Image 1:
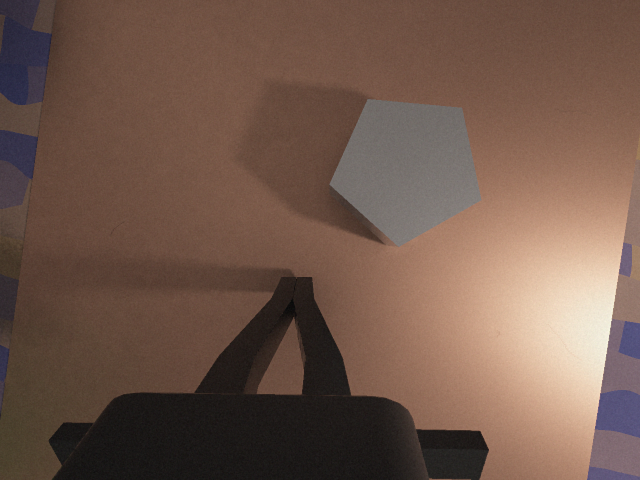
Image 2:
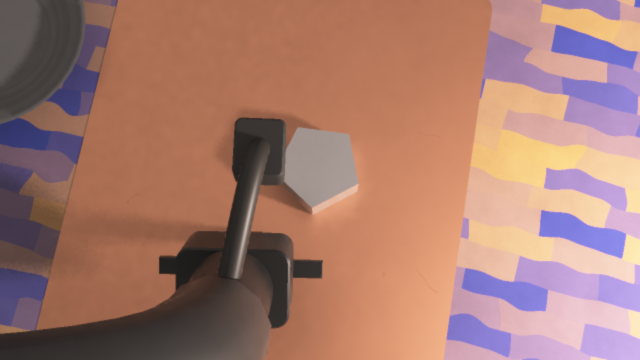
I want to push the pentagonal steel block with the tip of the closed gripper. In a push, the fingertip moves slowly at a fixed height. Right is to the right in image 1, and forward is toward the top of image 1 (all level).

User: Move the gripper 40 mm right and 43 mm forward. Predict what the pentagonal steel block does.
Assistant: It slides along with almost no turn.

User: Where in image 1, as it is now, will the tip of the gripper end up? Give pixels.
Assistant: [372, 204]

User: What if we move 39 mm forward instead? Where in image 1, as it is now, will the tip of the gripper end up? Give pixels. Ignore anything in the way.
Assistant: [297, 213]

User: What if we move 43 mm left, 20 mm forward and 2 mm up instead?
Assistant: [216, 249]
